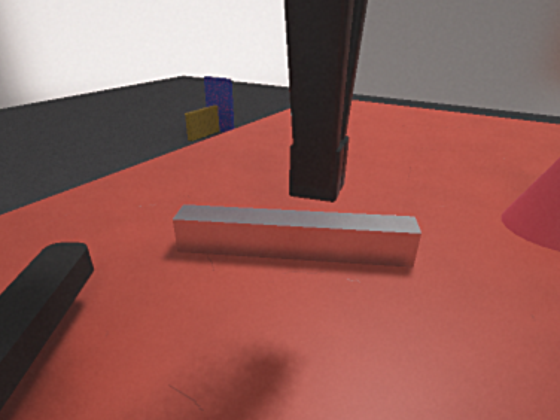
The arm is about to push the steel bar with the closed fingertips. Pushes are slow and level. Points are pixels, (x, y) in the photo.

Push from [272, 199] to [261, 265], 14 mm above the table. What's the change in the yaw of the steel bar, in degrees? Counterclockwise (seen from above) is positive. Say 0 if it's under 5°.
46
